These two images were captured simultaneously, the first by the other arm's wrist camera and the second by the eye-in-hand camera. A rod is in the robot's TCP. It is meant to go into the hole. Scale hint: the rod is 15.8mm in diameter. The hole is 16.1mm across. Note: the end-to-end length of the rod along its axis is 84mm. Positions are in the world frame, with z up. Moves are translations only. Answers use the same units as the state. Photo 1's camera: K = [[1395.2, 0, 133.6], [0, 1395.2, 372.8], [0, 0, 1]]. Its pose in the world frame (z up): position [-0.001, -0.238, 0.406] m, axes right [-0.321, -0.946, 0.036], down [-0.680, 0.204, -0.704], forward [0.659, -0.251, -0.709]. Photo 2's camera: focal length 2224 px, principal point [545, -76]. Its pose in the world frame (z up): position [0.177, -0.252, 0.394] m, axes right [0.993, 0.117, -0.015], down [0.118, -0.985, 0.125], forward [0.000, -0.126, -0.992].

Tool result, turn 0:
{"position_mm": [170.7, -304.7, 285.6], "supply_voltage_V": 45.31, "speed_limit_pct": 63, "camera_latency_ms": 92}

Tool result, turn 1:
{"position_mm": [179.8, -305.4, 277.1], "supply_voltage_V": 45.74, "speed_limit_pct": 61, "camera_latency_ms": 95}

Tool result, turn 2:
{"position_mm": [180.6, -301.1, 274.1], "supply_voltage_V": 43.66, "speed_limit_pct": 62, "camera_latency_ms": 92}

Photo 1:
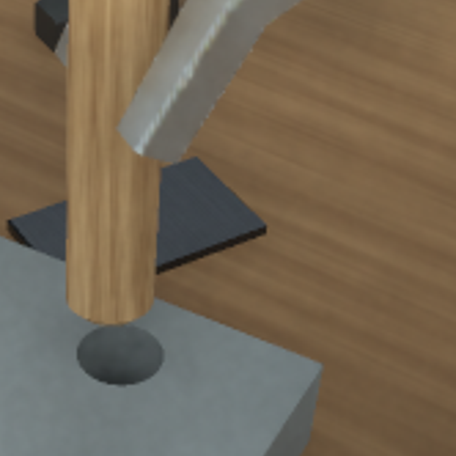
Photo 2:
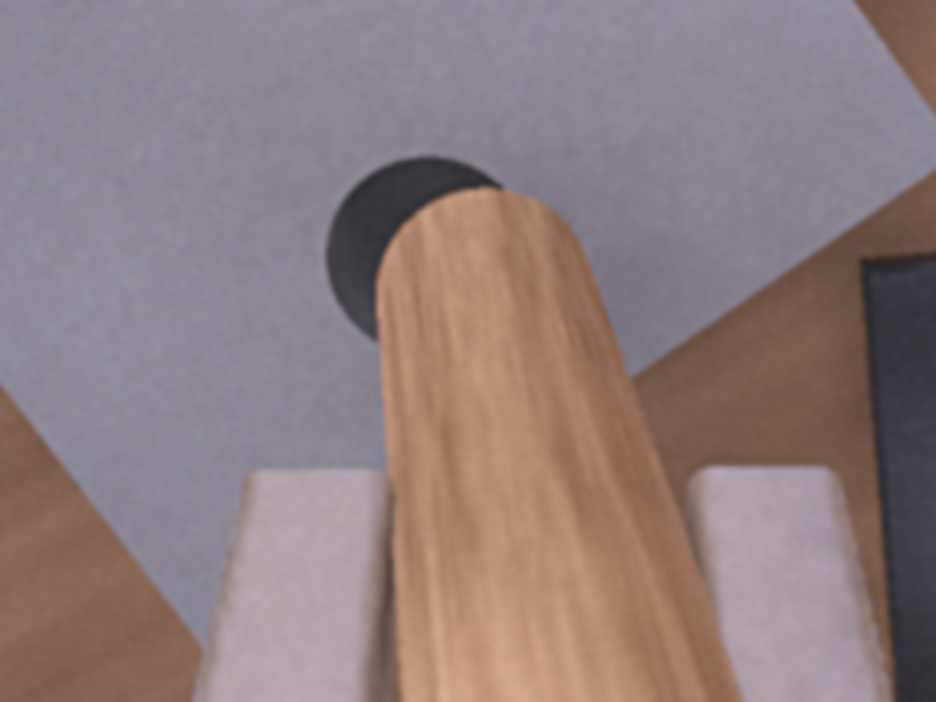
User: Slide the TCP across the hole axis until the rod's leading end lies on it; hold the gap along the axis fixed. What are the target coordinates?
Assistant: [176.1, -301.9, 274.1]
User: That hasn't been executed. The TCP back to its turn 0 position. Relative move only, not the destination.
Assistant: [-9.9, -3.6, 11.5]
